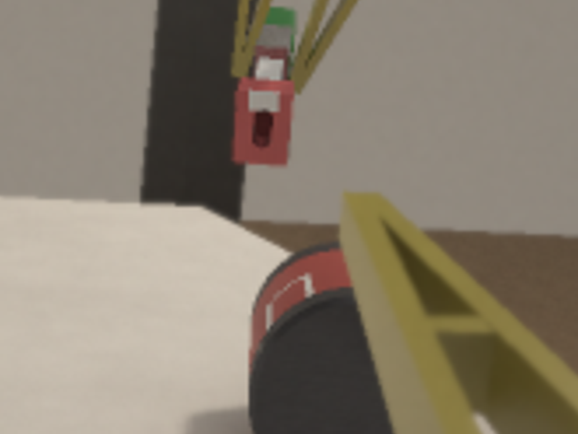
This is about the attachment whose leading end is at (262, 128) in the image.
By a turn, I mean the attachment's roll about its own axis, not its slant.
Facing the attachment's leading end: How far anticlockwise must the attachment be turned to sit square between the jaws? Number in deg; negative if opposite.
-13
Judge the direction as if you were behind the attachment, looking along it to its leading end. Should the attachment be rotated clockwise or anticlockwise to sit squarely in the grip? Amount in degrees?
13° anticlockwise
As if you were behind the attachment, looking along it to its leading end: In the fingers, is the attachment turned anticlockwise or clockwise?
Clockwise
